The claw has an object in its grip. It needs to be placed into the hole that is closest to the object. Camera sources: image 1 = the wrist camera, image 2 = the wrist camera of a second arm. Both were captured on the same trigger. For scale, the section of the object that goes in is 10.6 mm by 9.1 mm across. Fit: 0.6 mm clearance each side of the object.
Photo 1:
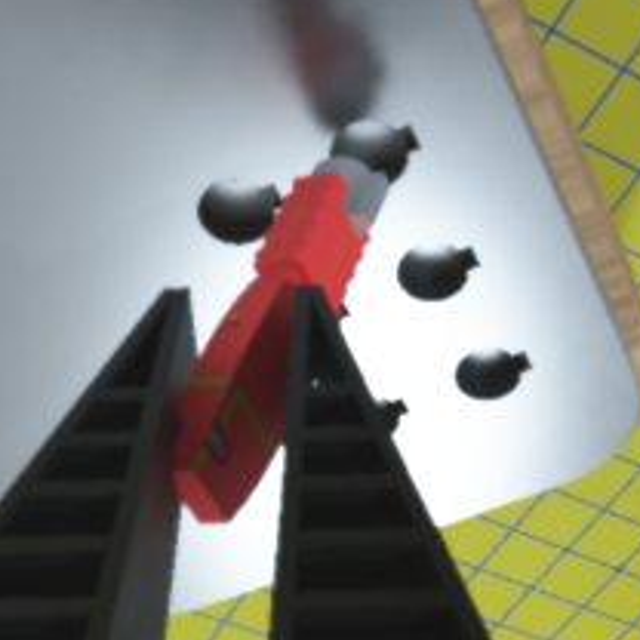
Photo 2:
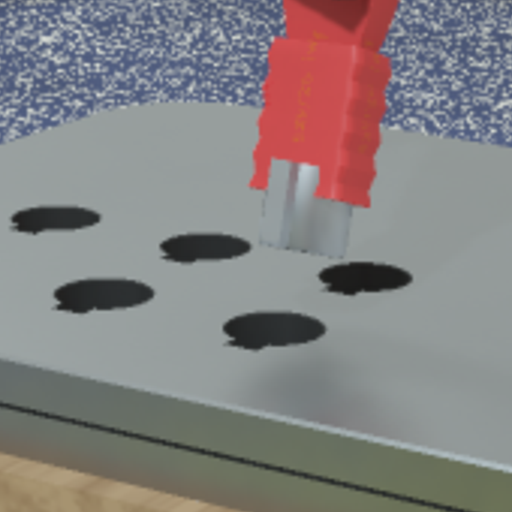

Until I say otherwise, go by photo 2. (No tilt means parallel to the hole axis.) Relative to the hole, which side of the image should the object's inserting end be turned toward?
Right

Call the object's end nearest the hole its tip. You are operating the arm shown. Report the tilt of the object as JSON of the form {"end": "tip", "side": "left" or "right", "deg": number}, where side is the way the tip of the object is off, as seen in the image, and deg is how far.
{"end": "tip", "side": "left", "deg": 9}

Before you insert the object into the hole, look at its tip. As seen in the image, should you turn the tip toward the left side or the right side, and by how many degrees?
The right side, 9 degrees

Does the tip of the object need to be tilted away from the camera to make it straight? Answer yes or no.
yes

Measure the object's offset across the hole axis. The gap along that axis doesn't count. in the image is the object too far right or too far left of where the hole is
too far right

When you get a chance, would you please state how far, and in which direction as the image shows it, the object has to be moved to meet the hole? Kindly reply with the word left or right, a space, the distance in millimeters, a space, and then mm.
left 2.8 mm

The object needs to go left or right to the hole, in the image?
Left

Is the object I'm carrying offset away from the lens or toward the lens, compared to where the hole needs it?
It's offset away from the lens.

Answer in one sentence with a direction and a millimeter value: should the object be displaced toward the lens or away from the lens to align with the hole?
It should be displaced 1.4 mm toward the lens.
